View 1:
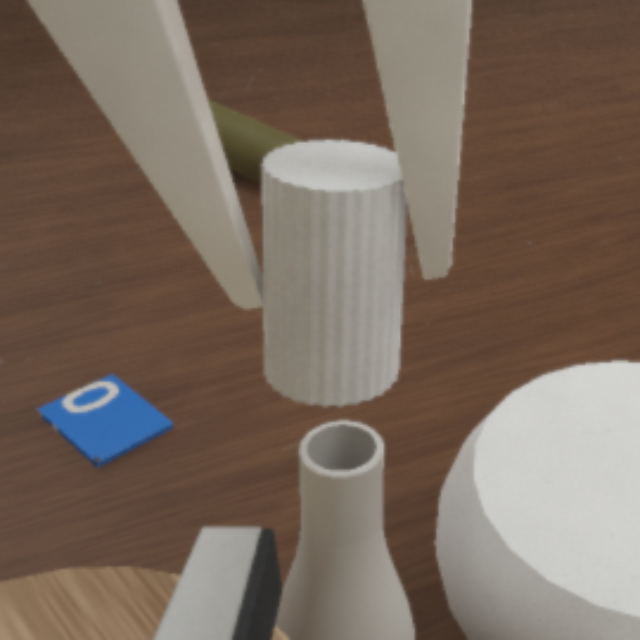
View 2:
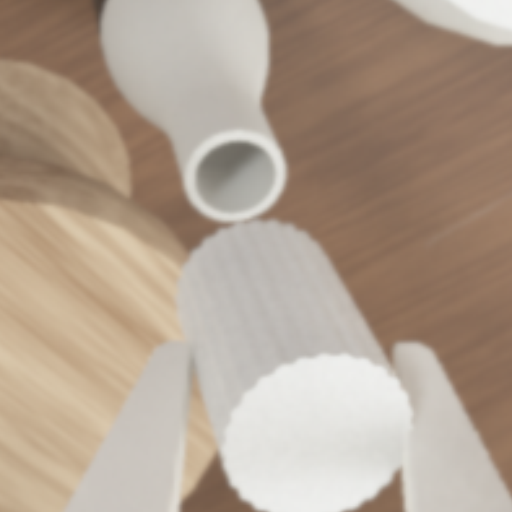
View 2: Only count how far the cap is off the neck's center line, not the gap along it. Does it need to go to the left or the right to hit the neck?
right

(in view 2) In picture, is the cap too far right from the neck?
No

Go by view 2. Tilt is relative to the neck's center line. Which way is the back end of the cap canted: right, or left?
It's canted right.

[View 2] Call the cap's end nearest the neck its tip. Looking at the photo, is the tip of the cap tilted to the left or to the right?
To the left.

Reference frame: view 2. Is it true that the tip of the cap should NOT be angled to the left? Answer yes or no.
yes

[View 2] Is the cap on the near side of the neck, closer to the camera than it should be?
No

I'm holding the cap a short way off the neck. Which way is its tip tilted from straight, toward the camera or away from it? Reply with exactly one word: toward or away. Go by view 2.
away

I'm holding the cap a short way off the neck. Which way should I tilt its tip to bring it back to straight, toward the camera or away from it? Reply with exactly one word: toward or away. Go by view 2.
toward

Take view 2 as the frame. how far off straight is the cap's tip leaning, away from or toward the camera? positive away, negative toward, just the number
+5.1°
